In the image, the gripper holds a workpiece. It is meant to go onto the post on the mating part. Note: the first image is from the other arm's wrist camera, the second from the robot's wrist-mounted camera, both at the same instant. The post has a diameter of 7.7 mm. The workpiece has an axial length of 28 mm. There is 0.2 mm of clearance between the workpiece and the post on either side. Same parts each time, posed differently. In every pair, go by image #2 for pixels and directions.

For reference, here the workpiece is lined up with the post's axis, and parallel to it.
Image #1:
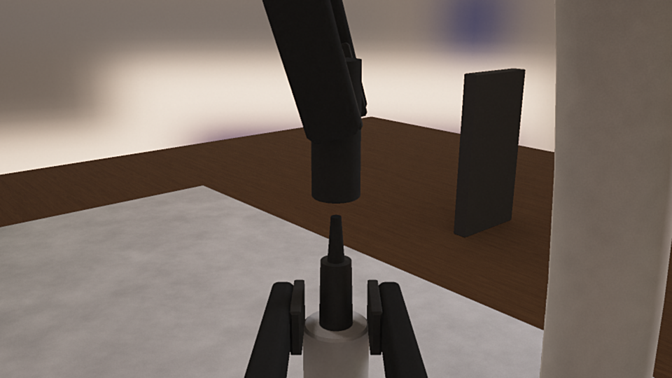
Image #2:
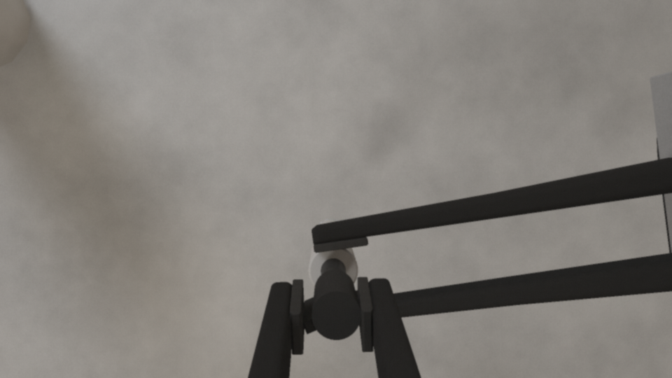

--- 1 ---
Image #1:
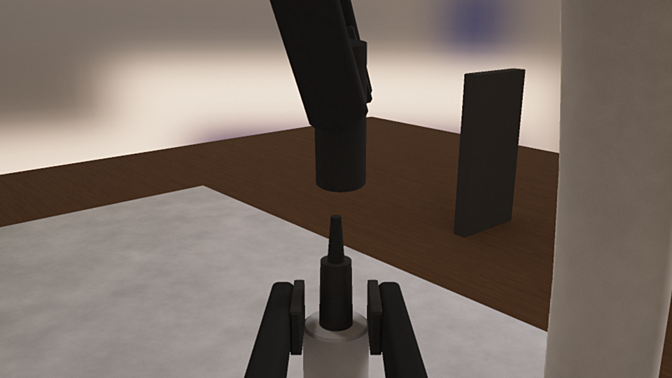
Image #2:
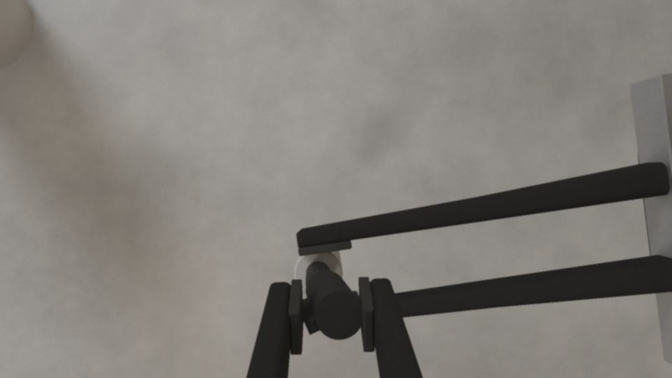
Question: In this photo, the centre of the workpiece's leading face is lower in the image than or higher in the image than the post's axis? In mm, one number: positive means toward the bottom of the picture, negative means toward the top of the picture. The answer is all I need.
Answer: -1.3
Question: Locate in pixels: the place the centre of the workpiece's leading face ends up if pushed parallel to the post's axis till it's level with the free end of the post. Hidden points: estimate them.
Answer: [325, 284]

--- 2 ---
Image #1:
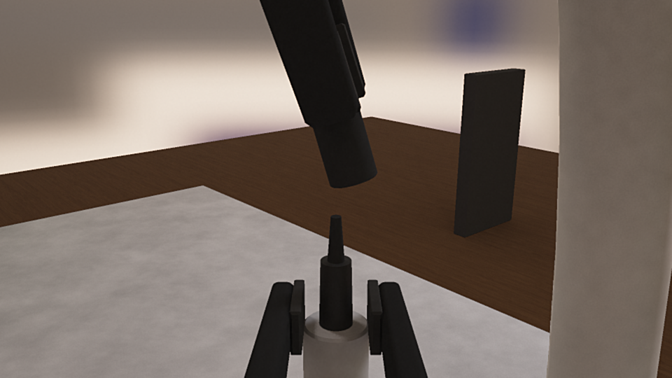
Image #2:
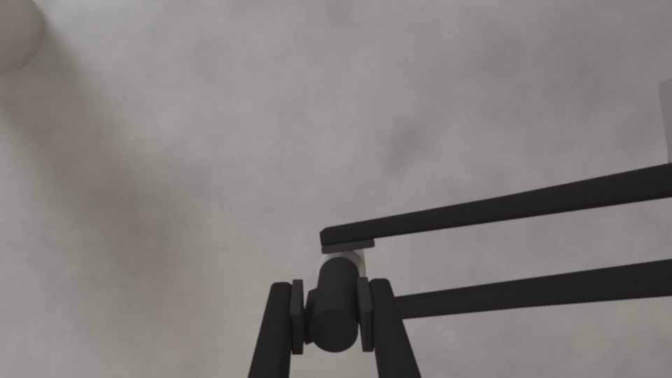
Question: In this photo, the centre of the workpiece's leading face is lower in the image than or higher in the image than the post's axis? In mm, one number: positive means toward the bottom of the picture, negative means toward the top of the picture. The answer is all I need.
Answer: -3.8
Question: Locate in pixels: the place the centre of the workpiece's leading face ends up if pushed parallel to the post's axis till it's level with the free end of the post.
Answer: [340, 271]
